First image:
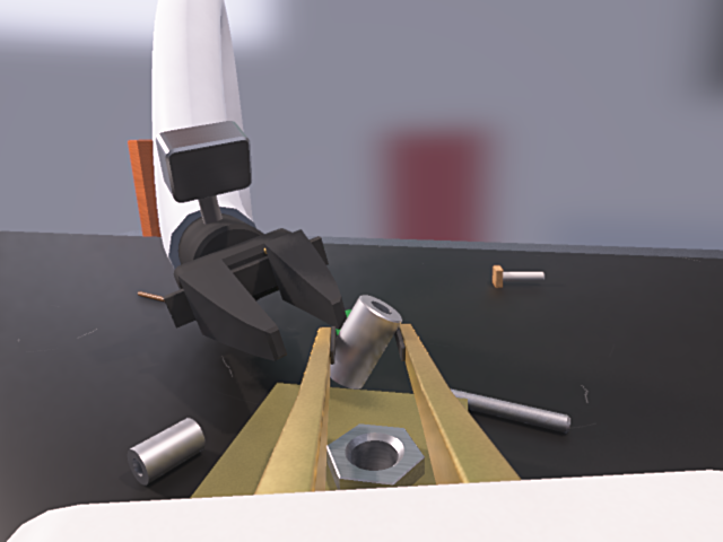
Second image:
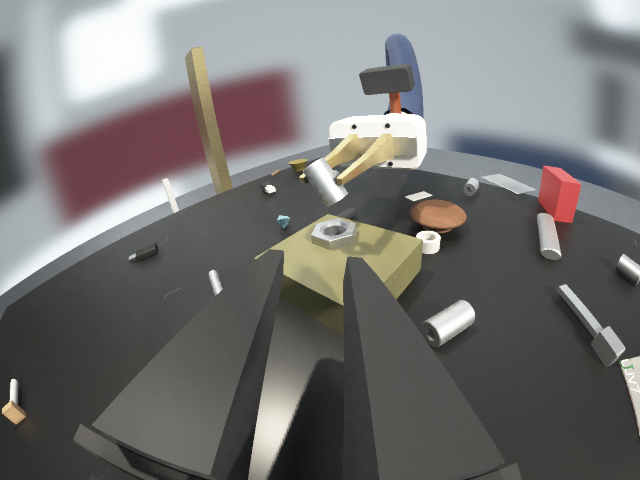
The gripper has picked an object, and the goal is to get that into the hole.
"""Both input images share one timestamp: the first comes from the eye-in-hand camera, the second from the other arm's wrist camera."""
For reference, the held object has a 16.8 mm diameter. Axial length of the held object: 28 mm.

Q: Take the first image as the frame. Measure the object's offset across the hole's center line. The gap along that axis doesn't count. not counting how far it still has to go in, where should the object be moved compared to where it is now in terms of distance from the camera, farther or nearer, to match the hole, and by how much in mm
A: nearer, 7.8 mm
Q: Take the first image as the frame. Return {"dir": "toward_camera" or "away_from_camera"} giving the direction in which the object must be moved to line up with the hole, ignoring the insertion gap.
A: {"dir": "toward_camera"}
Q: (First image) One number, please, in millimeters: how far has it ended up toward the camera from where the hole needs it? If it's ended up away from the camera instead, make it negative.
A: -7.8 mm
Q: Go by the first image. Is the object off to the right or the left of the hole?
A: It's off to the left.
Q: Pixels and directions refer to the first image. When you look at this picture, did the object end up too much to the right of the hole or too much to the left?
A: left
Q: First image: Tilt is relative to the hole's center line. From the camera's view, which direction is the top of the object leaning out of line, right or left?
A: Right
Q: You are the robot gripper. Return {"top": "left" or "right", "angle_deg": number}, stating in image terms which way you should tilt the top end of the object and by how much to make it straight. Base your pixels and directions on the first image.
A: {"top": "left", "angle_deg": 30.5}
